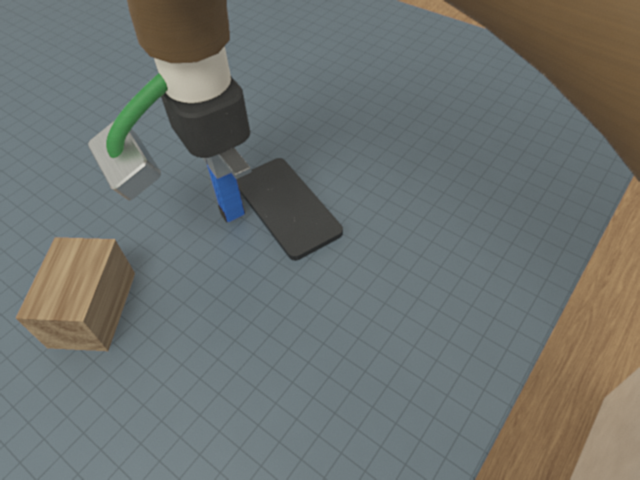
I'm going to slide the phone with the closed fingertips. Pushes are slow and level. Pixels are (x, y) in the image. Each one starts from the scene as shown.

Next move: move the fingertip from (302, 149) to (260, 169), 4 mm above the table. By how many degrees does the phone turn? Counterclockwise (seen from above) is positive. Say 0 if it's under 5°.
23

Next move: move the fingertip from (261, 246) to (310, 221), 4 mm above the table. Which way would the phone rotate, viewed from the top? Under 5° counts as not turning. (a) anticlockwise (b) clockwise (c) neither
a

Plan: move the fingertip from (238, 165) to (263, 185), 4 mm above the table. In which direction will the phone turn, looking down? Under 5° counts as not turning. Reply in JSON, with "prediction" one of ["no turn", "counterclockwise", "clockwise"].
{"prediction": "no turn"}
